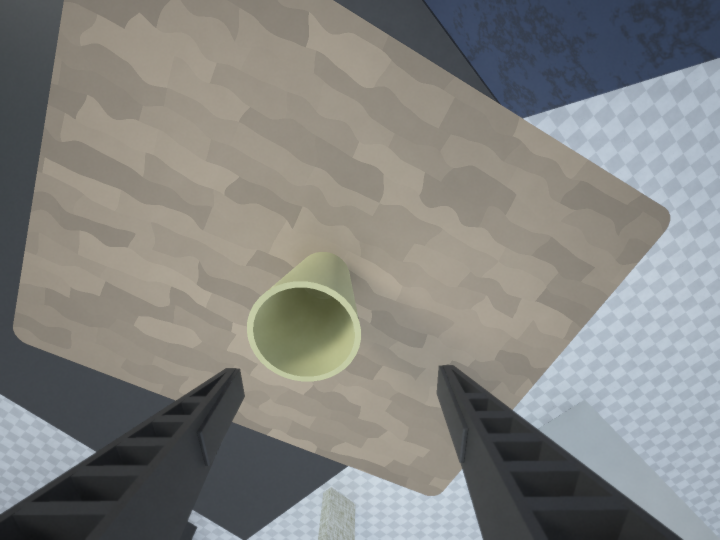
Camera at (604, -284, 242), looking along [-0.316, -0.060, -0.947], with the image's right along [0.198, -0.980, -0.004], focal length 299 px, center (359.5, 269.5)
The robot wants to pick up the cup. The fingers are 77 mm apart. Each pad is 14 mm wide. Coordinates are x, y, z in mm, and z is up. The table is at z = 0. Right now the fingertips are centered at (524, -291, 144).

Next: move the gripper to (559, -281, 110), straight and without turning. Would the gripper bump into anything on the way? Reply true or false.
false

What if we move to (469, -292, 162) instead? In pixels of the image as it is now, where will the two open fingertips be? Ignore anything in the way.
(216, 524) and (409, 523)

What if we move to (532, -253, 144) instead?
(144, 349) and (346, 346)
